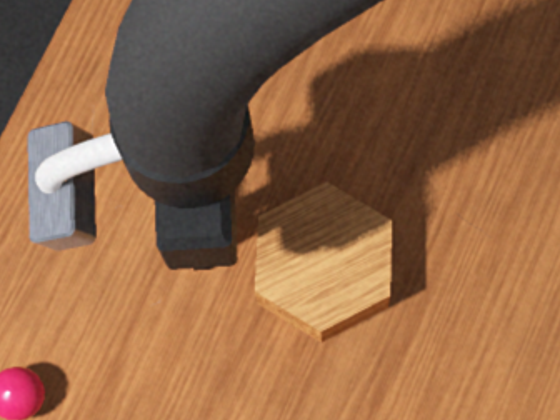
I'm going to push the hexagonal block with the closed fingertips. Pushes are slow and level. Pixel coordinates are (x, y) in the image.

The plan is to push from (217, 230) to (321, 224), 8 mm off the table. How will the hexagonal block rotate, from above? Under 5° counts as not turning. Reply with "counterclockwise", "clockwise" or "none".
clockwise
